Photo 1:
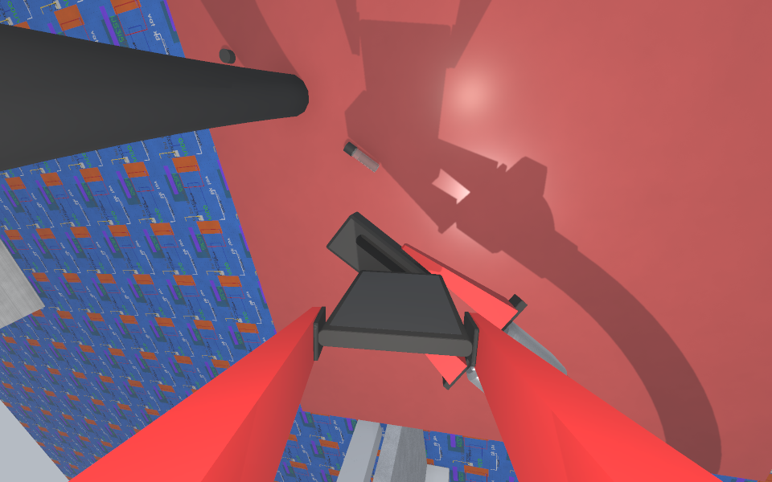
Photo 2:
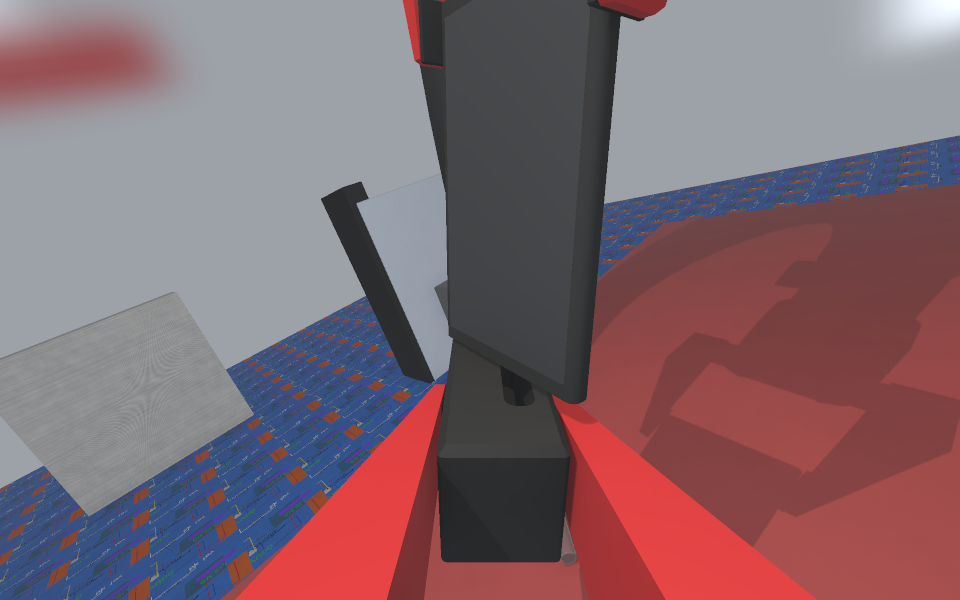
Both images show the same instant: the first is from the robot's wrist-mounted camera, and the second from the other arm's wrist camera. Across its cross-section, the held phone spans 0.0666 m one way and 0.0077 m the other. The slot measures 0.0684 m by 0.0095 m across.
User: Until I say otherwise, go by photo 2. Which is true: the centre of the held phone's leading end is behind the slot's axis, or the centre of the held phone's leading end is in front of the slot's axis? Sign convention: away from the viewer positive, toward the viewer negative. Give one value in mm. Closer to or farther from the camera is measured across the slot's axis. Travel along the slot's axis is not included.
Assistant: -12.6
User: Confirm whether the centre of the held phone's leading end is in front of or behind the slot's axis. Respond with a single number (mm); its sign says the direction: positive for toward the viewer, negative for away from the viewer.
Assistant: 12.6
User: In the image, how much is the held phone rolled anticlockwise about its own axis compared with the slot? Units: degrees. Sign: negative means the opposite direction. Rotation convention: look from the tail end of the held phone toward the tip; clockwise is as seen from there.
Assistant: 36
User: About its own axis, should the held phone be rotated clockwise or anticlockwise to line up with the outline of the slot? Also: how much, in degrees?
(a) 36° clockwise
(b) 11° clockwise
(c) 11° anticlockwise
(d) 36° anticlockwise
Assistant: a
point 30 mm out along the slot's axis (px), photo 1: (390, 273)
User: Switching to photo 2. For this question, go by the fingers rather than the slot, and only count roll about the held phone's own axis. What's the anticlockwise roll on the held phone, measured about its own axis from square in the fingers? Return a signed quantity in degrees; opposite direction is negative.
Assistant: 0
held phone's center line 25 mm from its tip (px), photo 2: (507, 291)
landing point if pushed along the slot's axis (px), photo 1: (400, 275)
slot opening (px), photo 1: (390, 263)
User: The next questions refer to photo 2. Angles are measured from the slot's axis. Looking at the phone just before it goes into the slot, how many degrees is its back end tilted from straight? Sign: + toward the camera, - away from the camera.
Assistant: -3°
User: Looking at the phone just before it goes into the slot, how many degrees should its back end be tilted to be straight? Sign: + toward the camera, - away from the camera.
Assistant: +3°
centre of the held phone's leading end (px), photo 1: (400, 276)
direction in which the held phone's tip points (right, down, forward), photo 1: [0.08, -0.13, 0.99]
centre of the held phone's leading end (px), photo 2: (505, 361)
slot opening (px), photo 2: (511, 352)
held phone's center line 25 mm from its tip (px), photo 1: (399, 285)
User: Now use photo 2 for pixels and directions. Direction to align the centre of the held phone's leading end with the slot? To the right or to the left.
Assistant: right
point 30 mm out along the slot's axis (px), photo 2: (513, 276)
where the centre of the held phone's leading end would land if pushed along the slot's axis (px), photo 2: (505, 369)
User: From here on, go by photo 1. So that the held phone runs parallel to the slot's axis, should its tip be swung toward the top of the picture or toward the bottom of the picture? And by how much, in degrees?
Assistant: 2° up
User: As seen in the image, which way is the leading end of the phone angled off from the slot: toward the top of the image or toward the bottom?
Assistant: bottom
